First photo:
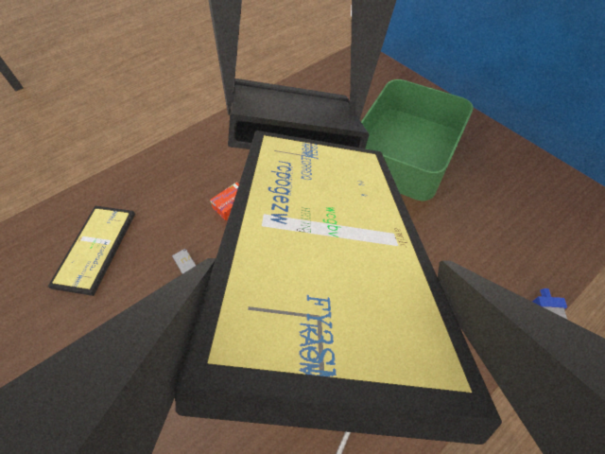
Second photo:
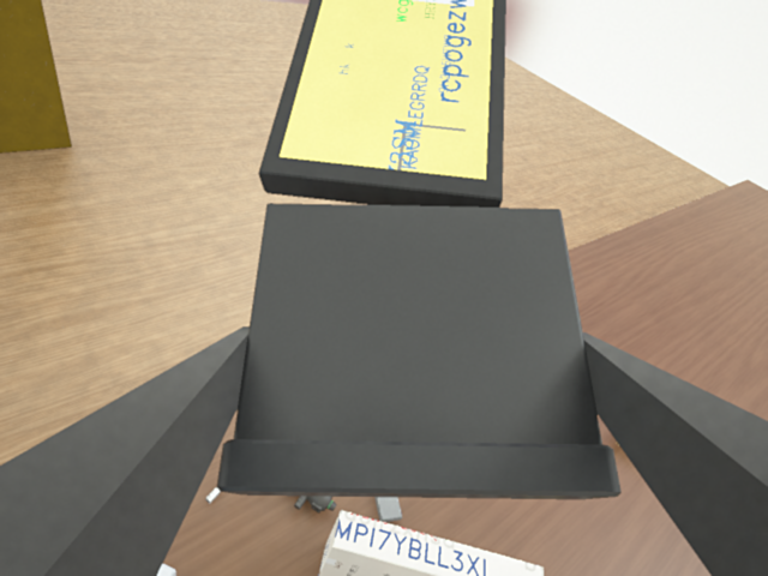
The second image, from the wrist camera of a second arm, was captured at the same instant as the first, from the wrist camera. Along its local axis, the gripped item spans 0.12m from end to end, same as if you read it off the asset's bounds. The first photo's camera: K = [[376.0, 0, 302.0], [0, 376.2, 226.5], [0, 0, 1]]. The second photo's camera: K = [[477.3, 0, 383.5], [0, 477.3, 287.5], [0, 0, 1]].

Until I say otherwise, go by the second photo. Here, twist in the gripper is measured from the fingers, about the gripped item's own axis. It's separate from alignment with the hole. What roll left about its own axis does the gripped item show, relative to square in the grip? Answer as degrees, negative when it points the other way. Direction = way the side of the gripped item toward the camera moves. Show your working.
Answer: Across its tip, its midline runs from (260, 183) to (499, 210)
Square in the fingers, that would run from (258, 171) to (493, 220)
So it's rolled about 9° left
Answer: 9

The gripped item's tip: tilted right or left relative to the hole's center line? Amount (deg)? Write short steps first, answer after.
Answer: Tip at (378, 196)
50 mm back along its center line: (401, 49)
If it were straight, that would be at (381, 49)
The difference has a component of 19.9 px right
At about 3.61 px/mm, that's 19.9 / 3.61 = 5.5 mm
Its tail end leans asin(5.5 / 50) = 6° that way, so its tip points left
Answer: Left, 6 deg

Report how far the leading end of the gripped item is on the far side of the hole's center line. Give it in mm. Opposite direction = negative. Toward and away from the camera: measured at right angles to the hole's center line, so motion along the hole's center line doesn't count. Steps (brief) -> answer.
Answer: The second photo: tip at (378, 196), hole at (412, 225)
The first photo: tip at (318, 149), hole at (299, 139)
Let g be the gap along the axis, d the offset away from the second photo's camera, and s the offset to the right in the second photo
s ≈ -7.6 mm
In the second photo it looks 6.9 mm out along the axis: 0.84 g - 0.54 d - 0.02 s = 6.9
In the first photo it looks 6.3 mm out along the axis: 0.38 g + 0.83 d - 0.41 s = 6.3
Solving: g = 8.1 mm, d = 0.1 mm
Answer: 0.1

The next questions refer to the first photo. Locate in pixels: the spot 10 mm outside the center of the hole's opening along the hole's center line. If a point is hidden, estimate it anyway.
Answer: (301, 148)

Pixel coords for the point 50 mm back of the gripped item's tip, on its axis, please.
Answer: (323, 208)

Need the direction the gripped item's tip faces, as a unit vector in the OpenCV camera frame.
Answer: [0.00, -0.55, 0.83]

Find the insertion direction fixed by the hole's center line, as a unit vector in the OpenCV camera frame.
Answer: [-0.11, -0.57, 0.82]

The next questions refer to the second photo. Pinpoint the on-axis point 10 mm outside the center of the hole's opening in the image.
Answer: (411, 189)

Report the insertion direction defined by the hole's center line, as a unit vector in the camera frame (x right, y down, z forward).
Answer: [-0.01, 0.90, -0.43]

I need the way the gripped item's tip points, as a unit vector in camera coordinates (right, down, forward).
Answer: [-0.12, 0.90, -0.43]

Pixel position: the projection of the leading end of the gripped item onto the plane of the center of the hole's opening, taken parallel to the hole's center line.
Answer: (378, 226)

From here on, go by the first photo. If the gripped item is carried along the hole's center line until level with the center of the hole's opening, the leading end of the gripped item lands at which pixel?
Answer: (315, 142)
